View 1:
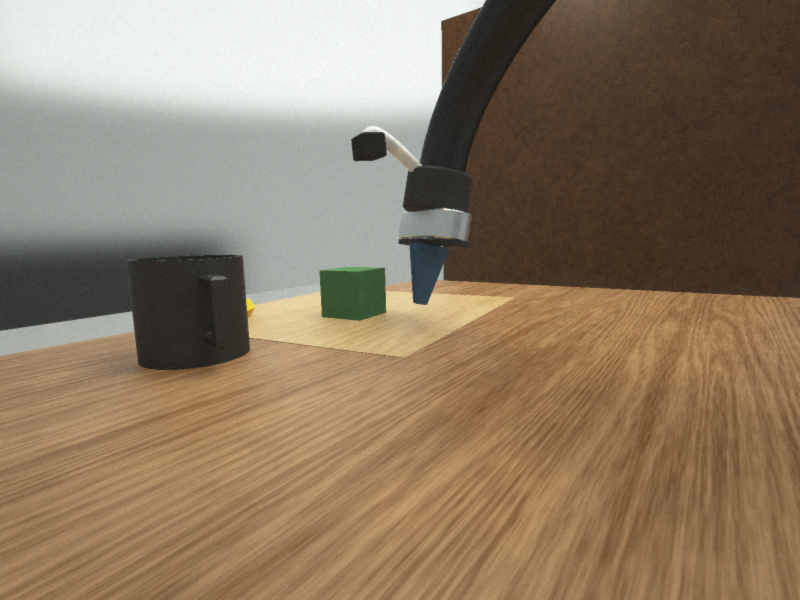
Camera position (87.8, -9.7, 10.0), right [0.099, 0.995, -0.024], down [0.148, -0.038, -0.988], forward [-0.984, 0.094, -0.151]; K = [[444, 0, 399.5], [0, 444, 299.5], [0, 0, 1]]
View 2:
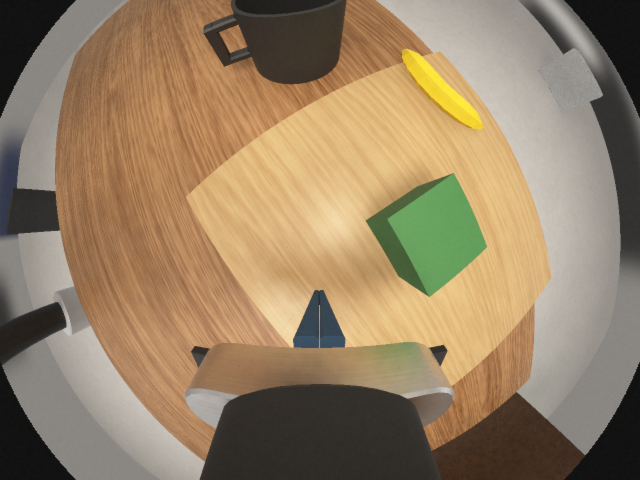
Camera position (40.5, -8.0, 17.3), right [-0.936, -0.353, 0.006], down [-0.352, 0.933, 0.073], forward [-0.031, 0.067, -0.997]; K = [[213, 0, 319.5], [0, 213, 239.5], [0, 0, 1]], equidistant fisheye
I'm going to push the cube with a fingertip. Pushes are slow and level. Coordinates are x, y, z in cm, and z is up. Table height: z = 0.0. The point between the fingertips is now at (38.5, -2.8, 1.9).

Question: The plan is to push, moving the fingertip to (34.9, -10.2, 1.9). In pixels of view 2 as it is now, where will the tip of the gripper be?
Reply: (398, 222)

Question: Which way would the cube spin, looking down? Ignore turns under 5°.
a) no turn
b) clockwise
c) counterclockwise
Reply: b
